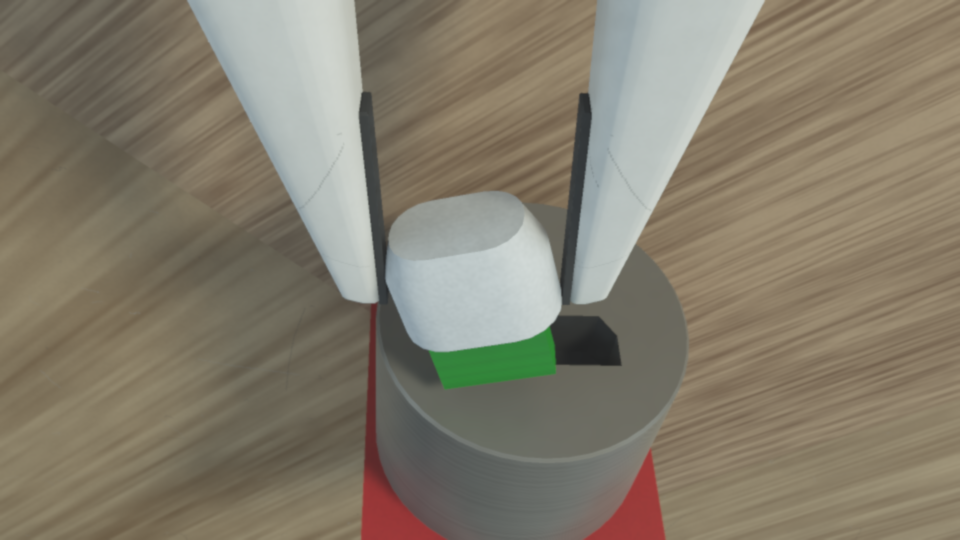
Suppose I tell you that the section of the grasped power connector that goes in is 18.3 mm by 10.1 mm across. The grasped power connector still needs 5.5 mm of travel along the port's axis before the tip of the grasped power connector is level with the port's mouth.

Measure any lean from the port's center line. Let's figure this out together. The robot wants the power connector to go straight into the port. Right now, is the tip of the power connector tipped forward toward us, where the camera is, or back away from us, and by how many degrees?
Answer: Forward toward us, 4.1 degrees.
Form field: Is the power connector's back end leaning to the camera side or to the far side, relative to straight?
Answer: The back end leans 4.1° to the far side.
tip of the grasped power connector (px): (500, 358)
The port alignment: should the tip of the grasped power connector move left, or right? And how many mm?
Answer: right, 10.1 mm
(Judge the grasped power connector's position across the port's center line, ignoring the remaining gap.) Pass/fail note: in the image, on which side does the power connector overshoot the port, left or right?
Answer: Left
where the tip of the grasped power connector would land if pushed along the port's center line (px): (496, 376)
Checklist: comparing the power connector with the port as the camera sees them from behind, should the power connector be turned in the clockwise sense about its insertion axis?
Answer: No
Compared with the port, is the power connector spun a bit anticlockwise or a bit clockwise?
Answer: clockwise
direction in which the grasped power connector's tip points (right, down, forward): [0.23, 0.71, 0.67]
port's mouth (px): (566, 339)
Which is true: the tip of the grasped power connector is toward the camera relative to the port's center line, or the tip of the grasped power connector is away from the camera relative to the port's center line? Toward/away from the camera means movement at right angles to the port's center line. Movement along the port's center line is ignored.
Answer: toward
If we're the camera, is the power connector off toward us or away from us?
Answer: toward us
